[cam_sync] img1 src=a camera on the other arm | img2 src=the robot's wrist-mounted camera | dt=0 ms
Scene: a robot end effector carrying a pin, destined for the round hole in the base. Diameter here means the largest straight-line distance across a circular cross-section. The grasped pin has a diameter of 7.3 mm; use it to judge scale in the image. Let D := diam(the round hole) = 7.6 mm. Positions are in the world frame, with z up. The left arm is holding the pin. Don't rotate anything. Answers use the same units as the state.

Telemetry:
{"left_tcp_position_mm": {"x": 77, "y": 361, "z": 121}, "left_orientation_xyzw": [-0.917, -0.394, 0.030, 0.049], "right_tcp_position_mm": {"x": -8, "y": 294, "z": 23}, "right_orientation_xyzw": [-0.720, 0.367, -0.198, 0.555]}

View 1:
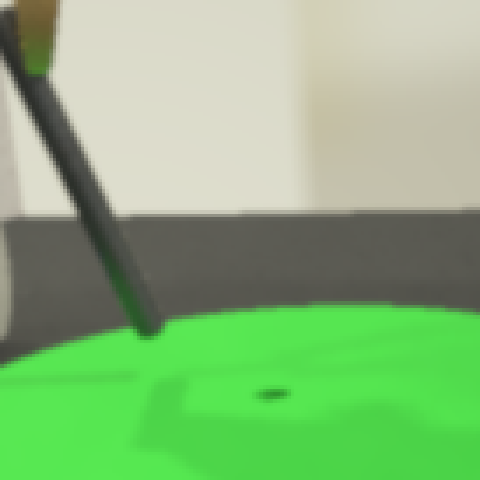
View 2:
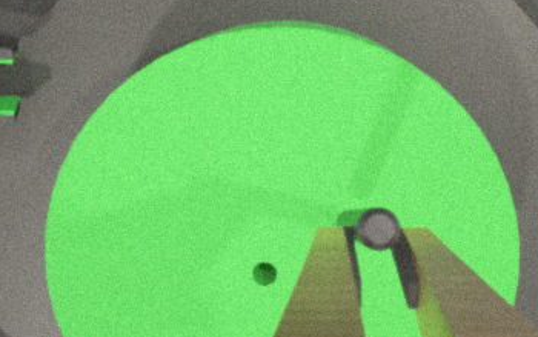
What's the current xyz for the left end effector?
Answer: {"x": 77, "y": 361, "z": 121}
